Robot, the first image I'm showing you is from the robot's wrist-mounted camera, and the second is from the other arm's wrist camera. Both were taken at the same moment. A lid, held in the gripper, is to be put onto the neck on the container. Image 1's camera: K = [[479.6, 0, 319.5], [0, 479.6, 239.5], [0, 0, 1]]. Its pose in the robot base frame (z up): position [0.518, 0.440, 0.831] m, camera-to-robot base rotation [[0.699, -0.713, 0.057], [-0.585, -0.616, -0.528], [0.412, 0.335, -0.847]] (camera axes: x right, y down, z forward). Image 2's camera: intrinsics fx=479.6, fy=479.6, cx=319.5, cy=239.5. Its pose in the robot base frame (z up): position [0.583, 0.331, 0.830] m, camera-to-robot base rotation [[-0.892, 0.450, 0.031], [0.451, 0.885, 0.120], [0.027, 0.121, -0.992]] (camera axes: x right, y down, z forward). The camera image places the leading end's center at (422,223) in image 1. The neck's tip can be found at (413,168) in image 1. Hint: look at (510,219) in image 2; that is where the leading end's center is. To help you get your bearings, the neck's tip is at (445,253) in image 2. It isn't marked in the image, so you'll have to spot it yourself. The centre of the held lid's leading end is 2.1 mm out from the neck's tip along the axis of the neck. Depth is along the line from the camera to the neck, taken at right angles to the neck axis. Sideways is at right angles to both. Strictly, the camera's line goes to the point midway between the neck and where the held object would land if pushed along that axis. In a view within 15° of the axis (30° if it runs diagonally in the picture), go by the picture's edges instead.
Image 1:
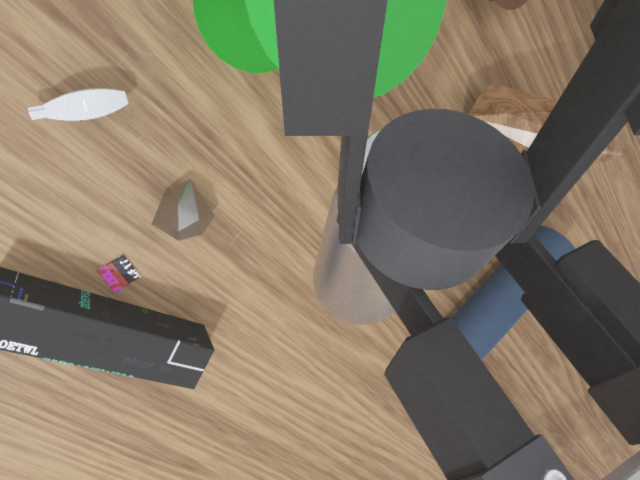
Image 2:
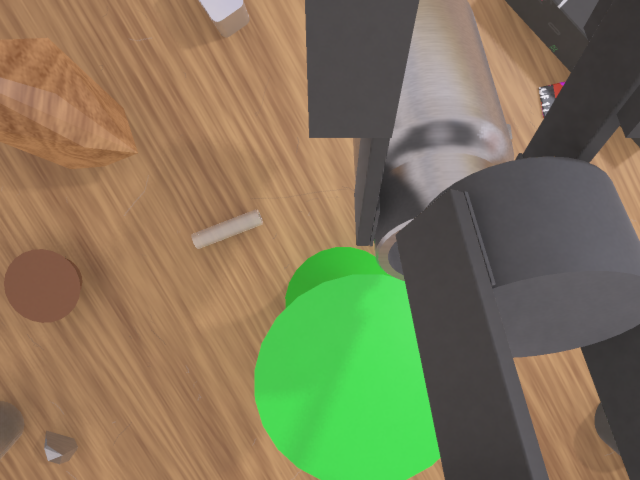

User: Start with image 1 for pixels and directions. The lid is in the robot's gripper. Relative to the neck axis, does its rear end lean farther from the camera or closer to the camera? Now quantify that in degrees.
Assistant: 1° closer
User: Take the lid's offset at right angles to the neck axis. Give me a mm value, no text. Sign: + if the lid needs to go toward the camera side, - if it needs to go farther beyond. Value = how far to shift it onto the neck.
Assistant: -17.4
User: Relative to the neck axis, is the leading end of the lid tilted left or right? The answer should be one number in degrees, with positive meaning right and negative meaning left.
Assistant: 1
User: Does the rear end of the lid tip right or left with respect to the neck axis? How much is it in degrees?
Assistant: 1° left
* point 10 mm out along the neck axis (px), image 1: (424,146)
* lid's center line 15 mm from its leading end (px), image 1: (439,193)
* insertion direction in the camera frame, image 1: [-0.12, 0.46, 0.88]
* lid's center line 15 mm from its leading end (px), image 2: (529,282)
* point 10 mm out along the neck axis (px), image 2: (452,290)
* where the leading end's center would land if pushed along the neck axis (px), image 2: (508,211)
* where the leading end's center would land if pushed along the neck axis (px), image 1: (419,226)
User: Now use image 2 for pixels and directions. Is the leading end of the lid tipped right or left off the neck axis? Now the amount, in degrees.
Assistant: 1° left
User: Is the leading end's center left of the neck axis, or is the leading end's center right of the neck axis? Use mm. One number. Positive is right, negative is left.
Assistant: 15.0
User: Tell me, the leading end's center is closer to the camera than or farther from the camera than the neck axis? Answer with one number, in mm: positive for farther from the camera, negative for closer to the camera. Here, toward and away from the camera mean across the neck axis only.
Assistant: -12.8
